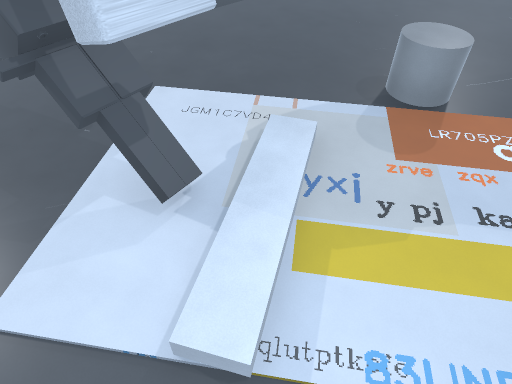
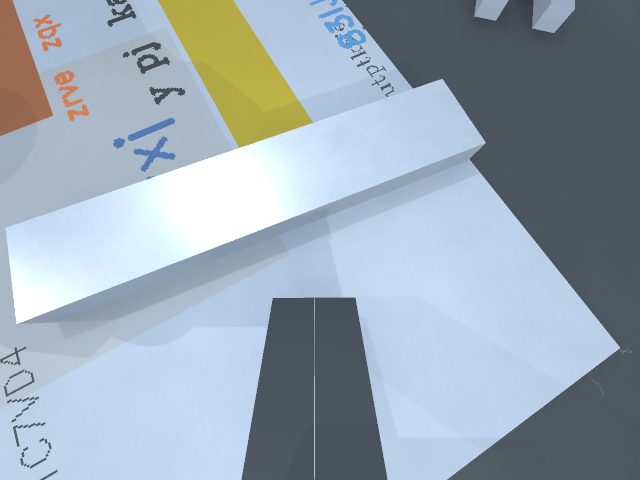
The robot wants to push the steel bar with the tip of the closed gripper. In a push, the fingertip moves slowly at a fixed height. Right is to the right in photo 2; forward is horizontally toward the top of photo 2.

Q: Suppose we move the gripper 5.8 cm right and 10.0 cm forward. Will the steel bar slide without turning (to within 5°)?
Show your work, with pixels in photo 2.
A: The push goes from [314, 310] to [439, 87].
In photo 2, it goes mostly up.
The center of mass is at [265, 190].
The push's line passes right of the center of mass.
Pushing up, right of the center of mass, turns it counterclockwise.
Answer: No
